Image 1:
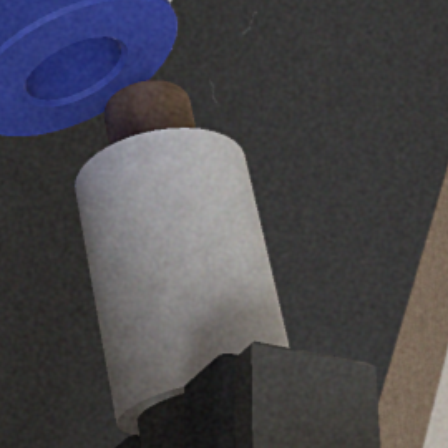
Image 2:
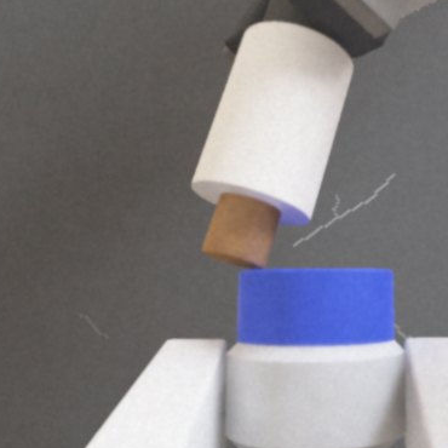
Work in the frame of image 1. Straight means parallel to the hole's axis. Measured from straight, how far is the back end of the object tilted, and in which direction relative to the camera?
11°, toward the camera
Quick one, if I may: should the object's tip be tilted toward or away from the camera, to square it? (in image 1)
Toward
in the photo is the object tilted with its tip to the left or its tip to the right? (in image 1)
right
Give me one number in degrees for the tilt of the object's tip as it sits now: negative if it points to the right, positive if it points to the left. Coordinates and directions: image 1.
-13°
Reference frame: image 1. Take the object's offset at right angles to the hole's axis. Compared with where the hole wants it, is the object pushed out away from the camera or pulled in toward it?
Pushed out
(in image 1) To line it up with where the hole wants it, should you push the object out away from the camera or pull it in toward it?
Pull in
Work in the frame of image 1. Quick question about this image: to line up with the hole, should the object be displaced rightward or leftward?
It should be displaced leftward.
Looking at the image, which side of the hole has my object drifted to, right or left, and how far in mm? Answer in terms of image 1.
Right, 5 mm
